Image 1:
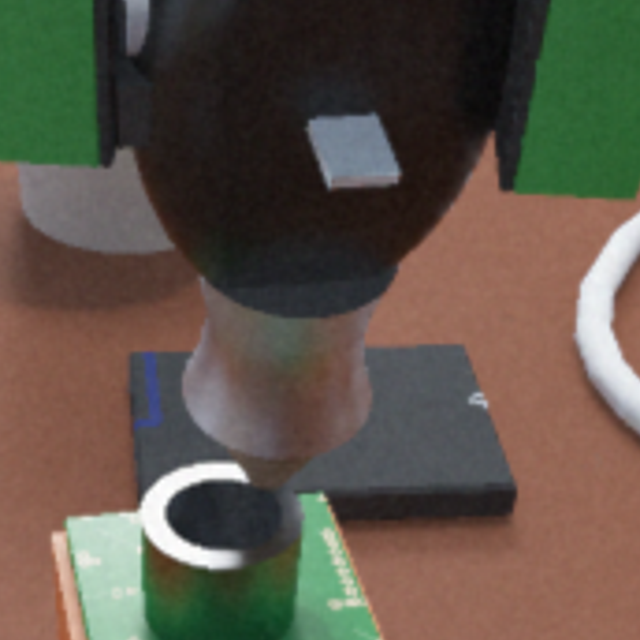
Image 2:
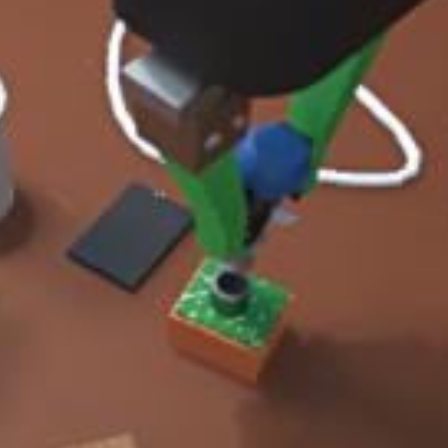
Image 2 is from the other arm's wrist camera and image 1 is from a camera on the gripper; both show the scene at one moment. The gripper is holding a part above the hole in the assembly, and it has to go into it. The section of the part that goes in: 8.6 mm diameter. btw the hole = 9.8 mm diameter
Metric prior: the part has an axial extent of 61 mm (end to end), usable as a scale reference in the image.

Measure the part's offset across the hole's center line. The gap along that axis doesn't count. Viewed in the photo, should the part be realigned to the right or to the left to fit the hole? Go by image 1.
Left
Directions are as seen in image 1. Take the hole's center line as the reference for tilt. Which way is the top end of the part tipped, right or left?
It's tipped right.
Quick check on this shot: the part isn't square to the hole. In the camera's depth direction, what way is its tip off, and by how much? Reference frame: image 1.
Away from the camera, 9°
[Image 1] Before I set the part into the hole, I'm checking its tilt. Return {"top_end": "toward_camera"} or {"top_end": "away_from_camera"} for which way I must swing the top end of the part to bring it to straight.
{"top_end": "away_from_camera"}
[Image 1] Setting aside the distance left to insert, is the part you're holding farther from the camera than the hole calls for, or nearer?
Farther
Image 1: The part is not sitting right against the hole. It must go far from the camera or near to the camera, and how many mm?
Near to the camera, by 4.7 mm.
